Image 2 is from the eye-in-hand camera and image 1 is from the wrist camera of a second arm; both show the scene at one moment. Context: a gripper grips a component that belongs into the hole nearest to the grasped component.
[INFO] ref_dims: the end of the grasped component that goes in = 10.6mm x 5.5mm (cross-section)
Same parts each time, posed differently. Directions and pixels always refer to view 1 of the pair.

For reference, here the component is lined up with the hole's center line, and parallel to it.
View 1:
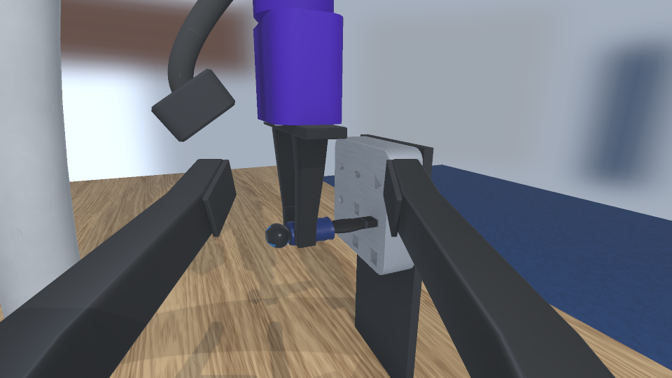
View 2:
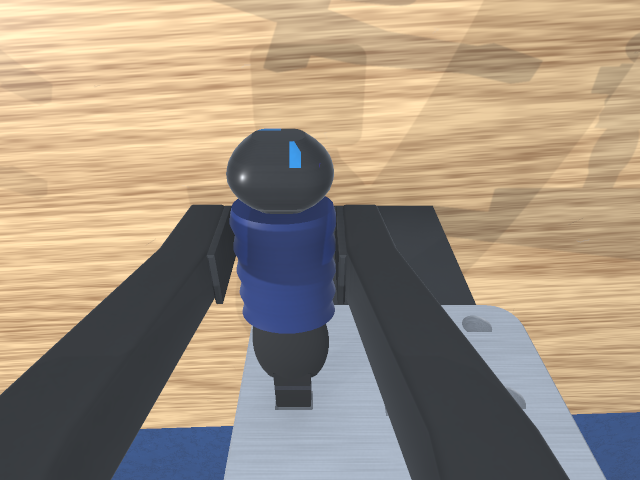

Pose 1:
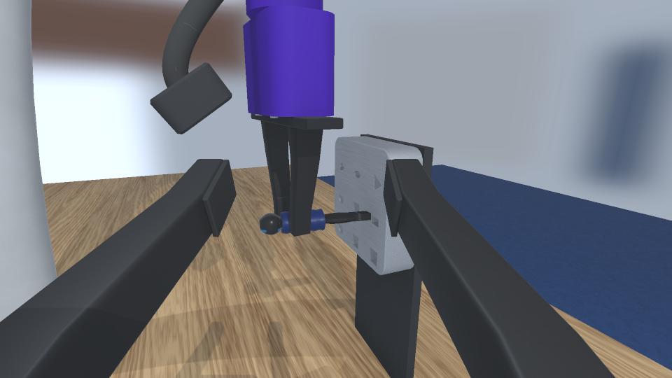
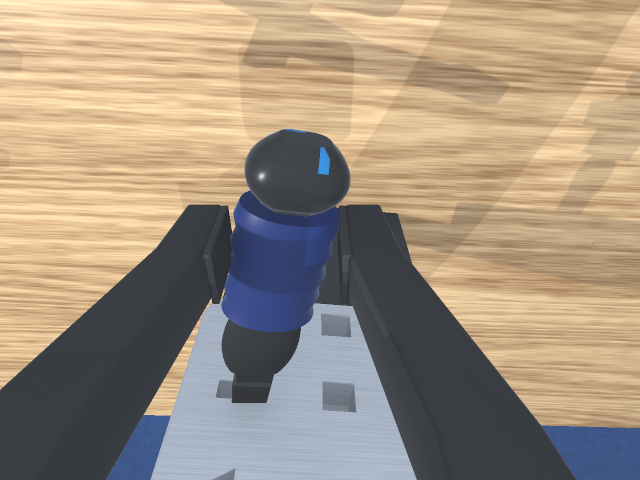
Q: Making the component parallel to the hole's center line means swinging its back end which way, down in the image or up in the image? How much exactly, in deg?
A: 2.8° down
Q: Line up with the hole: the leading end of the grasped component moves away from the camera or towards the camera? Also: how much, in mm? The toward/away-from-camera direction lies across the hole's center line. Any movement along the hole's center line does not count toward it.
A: 3 mm towards
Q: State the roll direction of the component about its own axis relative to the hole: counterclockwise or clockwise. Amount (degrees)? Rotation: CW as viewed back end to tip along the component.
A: 8.9° counterclockwise
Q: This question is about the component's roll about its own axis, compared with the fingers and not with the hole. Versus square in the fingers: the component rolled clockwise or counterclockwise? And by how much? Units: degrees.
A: 8.9° counterclockwise
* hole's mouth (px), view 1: (374, 221)
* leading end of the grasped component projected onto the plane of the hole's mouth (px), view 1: (372, 214)
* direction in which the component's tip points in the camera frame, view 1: [0.96, -0.06, 0.27]

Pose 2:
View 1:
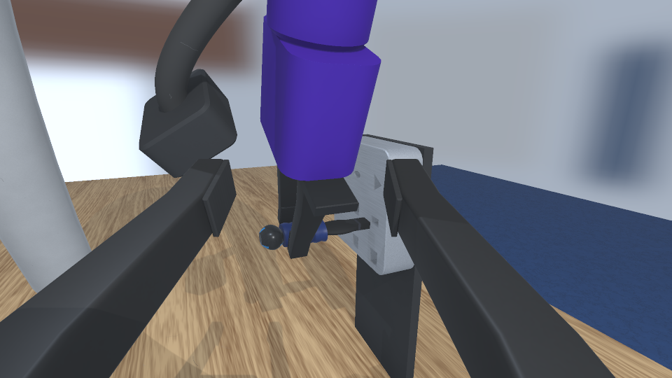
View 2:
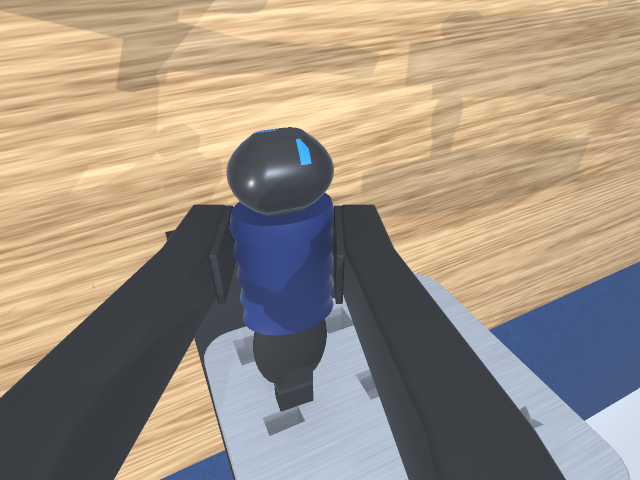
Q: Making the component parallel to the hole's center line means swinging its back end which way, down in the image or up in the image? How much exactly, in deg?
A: 0.0°
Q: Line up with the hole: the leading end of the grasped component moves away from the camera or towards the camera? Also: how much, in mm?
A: 5 mm towards
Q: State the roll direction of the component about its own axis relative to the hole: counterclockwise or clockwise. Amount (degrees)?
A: 3.8° clockwise
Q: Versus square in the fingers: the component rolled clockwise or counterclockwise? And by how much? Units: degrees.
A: 20.9° counterclockwise
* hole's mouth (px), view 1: (374, 221)
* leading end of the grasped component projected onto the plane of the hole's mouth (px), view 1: (371, 222)
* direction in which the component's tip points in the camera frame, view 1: [0.92, -0.09, 0.38]

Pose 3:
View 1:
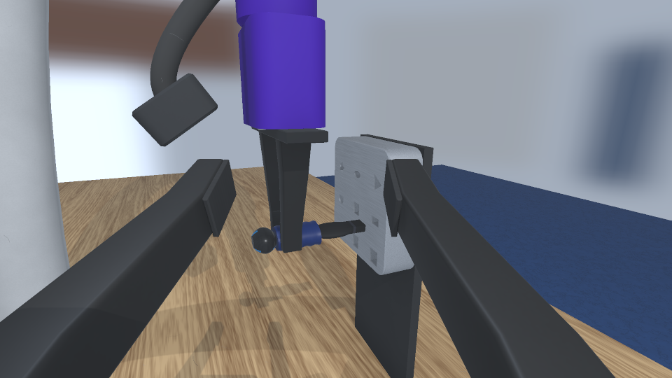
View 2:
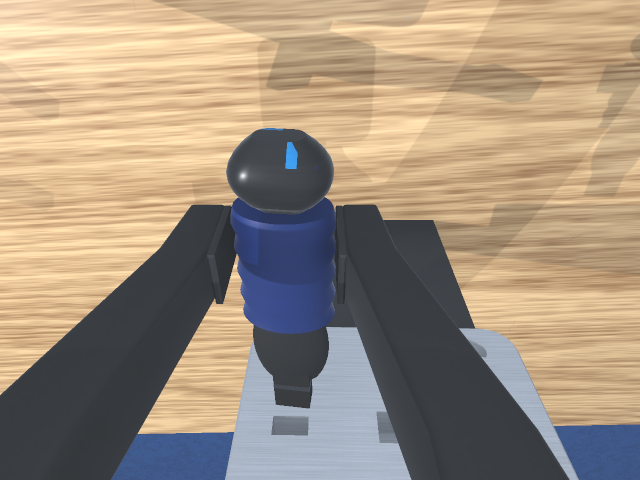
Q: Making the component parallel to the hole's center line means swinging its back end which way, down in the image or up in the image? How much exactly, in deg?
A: 0.0°
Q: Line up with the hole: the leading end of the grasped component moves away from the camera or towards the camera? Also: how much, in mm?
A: 2 mm towards
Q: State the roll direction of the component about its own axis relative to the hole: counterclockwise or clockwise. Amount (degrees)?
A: 6.2° clockwise
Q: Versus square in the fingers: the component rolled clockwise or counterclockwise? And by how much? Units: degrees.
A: 7.0° clockwise
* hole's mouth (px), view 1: (374, 221)
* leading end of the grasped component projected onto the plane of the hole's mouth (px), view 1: (373, 223)
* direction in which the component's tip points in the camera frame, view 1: [0.92, -0.09, 0.38]

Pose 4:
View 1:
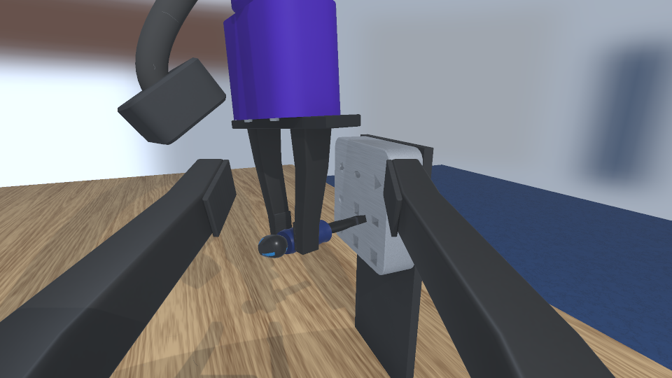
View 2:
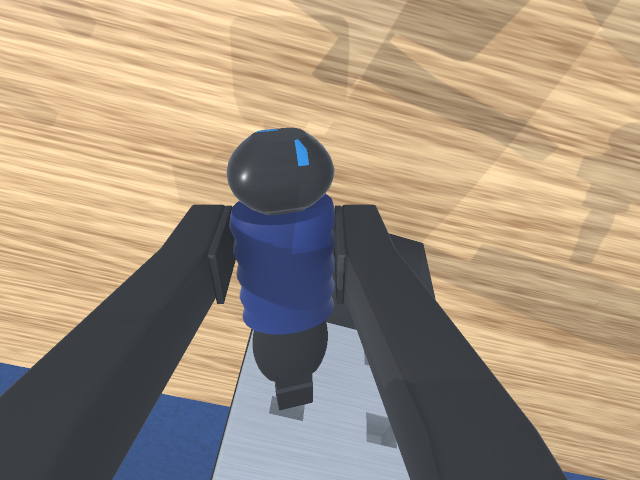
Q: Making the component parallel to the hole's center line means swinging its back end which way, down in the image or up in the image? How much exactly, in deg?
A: 7.0° up
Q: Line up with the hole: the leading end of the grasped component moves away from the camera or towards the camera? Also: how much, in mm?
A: 1 mm away
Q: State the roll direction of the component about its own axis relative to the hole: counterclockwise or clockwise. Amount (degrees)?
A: 19.0° counterclockwise
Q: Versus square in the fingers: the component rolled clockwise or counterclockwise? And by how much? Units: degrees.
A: 15.0° counterclockwise
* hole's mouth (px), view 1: (374, 221)
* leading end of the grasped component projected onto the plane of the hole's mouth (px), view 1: (374, 216)
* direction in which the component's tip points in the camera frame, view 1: [0.78, -0.17, 0.61]

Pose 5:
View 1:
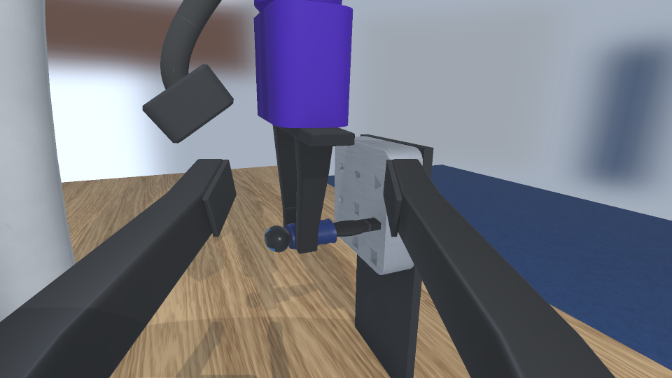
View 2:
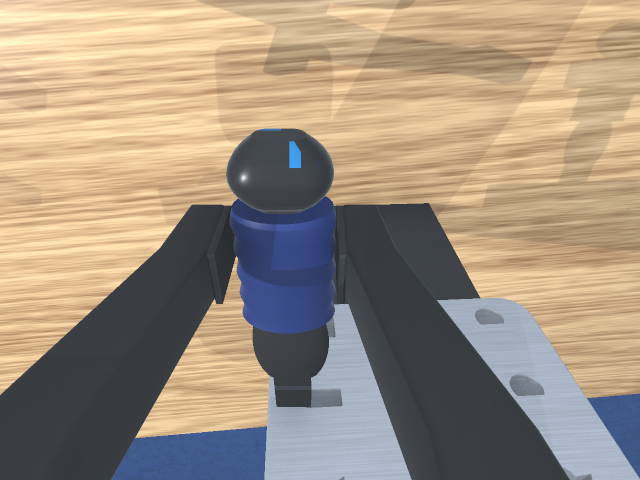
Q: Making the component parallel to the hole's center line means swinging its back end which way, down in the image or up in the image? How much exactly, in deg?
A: 0.0°
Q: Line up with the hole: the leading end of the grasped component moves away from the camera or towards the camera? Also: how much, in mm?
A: 9 mm away
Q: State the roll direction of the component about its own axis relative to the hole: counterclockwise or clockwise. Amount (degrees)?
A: 3.3° clockwise
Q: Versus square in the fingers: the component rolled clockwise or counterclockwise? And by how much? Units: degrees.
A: 0.0°
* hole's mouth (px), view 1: (374, 221)
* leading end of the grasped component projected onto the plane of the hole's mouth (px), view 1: (380, 223)
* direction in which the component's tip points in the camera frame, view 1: [0.92, -0.09, 0.38]
